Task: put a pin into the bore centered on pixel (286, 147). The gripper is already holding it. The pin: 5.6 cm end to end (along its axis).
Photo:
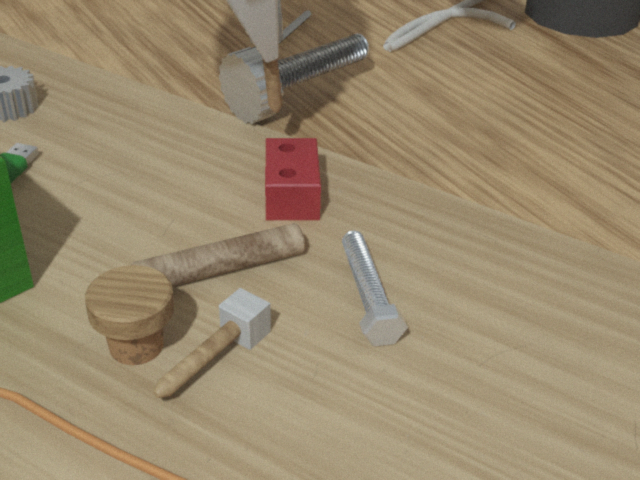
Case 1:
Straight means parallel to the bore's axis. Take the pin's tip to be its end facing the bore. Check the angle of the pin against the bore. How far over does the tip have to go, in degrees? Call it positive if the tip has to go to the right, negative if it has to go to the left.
-6°
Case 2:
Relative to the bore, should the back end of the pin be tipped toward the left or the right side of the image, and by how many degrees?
Toward the right side, 6 degrees
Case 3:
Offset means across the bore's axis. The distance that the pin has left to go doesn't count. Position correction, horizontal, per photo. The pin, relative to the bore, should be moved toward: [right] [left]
Right
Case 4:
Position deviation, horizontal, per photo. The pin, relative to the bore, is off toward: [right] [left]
Left
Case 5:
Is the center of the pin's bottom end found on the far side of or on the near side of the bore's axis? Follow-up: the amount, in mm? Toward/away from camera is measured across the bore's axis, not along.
Far side, 24 mm
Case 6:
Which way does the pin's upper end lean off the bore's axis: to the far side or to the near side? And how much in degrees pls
Near side, 5 degrees
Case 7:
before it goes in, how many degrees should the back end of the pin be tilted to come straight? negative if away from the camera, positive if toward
-5°
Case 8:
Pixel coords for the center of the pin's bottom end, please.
(276, 111)
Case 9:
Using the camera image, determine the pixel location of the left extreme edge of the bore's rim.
(278, 147)
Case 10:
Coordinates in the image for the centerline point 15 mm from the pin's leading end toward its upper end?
(273, 85)
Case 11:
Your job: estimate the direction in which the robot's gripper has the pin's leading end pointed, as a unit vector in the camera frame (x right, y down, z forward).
[0.07, 0.74, 0.67]
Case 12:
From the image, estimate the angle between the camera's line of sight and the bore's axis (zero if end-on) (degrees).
58 degrees
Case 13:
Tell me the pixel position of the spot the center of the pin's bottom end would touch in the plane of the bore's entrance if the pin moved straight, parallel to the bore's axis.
(276, 122)
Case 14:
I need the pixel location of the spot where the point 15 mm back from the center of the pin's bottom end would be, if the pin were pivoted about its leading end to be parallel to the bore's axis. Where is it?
(276, 83)
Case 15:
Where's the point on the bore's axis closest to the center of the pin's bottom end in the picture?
(286, 136)
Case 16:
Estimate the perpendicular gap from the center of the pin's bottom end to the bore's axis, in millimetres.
24 mm
